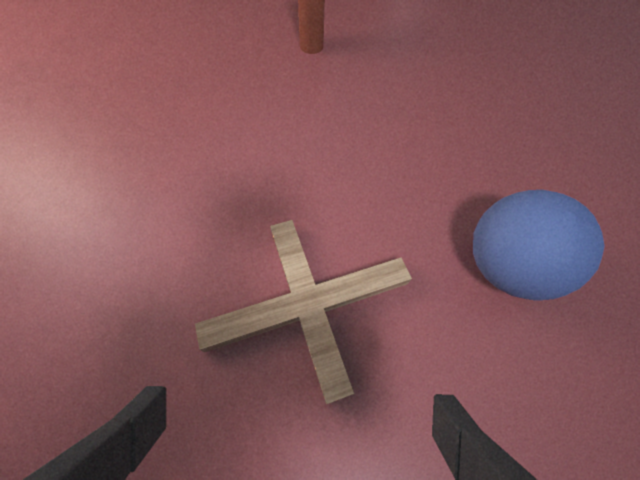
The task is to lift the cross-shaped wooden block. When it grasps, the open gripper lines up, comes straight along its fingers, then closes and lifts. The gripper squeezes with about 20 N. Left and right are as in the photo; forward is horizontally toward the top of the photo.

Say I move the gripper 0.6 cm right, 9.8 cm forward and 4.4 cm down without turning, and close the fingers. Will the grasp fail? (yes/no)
yes
